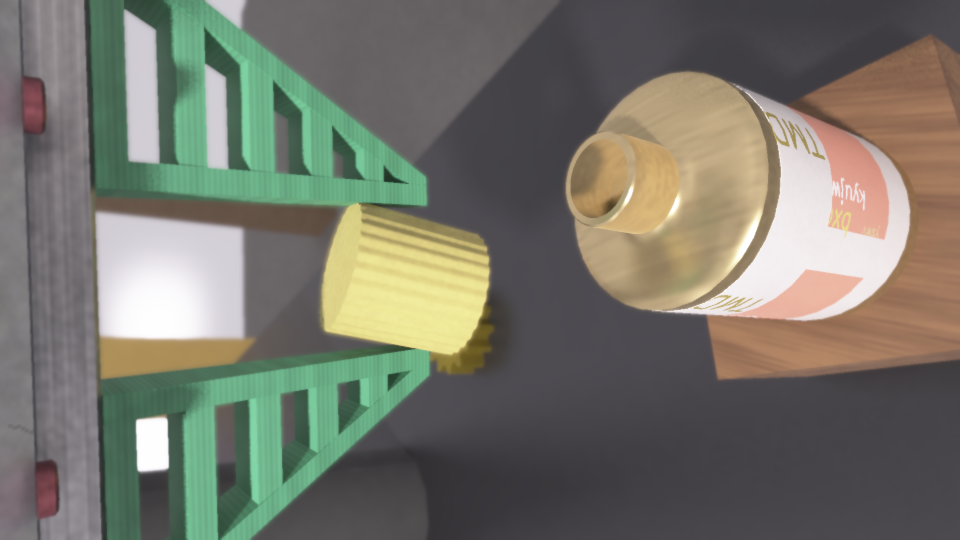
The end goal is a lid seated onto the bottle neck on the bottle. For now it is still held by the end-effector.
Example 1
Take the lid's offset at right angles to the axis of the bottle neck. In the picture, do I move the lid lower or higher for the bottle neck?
Move it higher in the picture.
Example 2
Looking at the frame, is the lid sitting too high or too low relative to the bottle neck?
Too low
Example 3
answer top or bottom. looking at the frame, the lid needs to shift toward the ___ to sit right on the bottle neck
top
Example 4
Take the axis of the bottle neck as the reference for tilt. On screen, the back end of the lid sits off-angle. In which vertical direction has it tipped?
Up
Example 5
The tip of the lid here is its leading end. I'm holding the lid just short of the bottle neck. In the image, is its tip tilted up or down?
Down
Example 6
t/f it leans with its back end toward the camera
false
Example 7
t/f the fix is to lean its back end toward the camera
true
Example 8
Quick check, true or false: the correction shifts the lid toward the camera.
True
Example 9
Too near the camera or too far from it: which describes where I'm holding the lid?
Too far from it.
